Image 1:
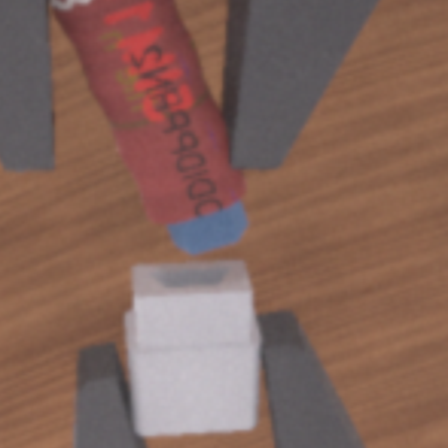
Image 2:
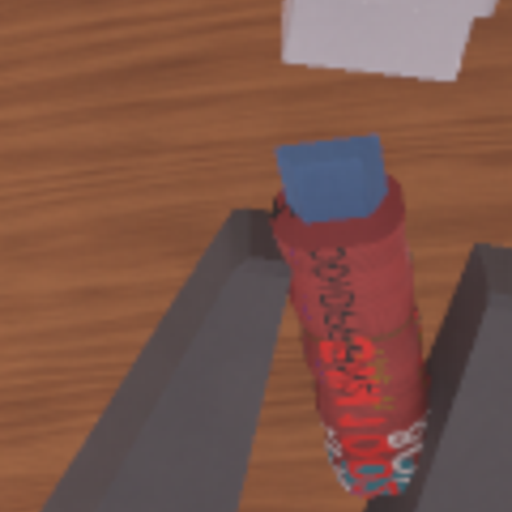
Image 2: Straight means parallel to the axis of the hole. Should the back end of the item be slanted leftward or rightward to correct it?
It should be slanted leftward.
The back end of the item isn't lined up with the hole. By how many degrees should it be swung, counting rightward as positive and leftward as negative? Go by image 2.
-16.8°
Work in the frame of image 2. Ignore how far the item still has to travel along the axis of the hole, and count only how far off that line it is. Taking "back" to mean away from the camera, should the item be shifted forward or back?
back
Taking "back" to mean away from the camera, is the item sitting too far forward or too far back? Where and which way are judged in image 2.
too far forward
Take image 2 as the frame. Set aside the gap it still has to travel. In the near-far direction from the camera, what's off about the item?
It's too near the camera.
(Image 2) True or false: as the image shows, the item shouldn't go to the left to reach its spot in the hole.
True
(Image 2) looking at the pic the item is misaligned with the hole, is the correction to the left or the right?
to the right
